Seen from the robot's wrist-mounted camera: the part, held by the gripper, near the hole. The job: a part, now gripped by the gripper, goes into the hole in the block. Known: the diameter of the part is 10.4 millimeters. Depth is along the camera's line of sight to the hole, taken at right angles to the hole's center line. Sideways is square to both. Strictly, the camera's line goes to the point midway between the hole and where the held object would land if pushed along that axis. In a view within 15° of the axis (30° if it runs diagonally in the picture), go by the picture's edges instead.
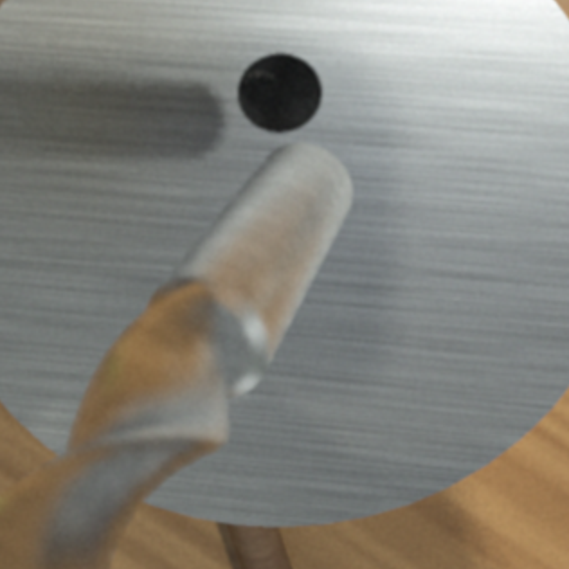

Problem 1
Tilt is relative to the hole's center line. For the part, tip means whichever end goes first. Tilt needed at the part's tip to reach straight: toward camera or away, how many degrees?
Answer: Toward, 12°

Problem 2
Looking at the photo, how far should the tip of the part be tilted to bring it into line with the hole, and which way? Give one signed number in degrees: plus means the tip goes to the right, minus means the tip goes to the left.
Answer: -19°

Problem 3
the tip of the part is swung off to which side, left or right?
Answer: right

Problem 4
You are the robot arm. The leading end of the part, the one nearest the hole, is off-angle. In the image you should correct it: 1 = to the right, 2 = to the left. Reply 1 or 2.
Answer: 2

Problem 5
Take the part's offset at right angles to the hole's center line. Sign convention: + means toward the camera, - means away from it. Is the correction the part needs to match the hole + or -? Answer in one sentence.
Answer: The correction is +.

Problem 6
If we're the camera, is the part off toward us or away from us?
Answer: away from us

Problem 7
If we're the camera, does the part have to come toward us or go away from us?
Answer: toward us

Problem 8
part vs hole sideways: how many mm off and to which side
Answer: 2.0 mm, left
